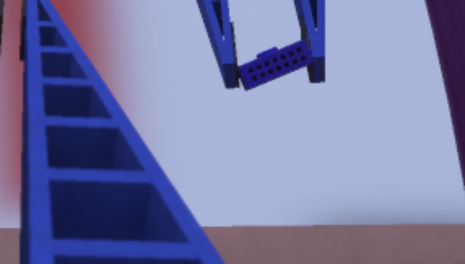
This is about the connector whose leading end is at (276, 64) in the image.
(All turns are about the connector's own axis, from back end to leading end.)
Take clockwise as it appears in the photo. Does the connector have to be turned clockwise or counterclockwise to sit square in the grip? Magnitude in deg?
Clockwise, 19 degrees
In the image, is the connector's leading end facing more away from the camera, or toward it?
Toward
